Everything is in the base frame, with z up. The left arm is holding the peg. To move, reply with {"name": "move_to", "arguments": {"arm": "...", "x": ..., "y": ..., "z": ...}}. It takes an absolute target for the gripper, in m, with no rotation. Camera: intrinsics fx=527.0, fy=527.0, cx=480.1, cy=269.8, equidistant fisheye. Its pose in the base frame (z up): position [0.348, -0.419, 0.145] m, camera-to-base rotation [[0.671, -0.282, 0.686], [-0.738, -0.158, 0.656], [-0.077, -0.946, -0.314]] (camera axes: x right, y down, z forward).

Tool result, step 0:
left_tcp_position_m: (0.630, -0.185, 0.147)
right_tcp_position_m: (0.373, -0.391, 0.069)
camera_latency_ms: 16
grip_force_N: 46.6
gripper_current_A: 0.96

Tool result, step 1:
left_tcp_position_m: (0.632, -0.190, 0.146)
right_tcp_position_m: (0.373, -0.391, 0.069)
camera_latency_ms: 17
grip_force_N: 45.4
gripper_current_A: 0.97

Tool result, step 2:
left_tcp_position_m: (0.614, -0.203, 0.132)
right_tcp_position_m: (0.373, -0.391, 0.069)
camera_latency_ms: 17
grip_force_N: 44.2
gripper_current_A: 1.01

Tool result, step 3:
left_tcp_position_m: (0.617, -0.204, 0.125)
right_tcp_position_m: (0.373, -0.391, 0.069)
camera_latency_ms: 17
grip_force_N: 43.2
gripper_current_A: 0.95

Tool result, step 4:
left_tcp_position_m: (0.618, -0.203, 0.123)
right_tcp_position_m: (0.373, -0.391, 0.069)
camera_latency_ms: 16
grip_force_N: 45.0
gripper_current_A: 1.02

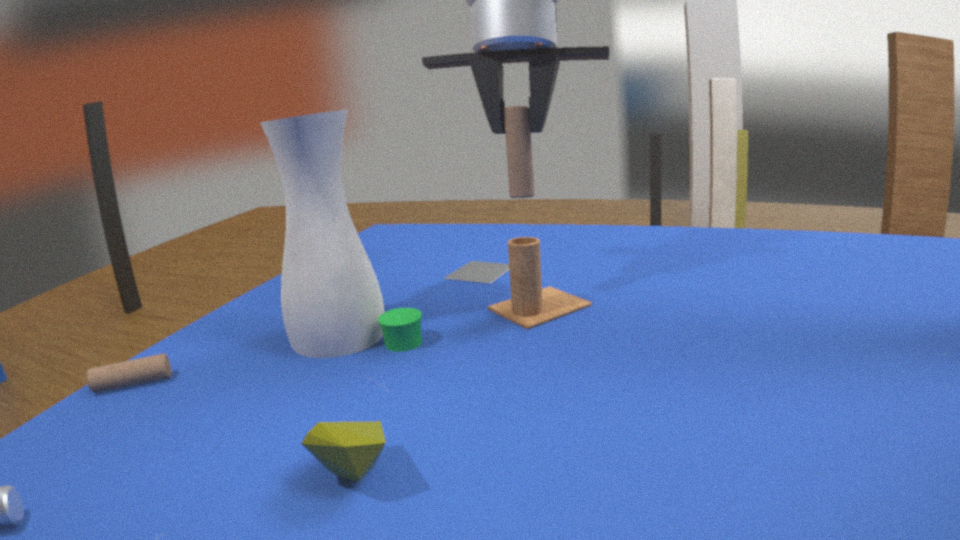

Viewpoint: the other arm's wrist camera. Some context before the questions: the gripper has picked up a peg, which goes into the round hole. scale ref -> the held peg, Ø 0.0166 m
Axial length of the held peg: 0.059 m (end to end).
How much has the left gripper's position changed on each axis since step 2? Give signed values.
(0.004, 0.000, -0.009)
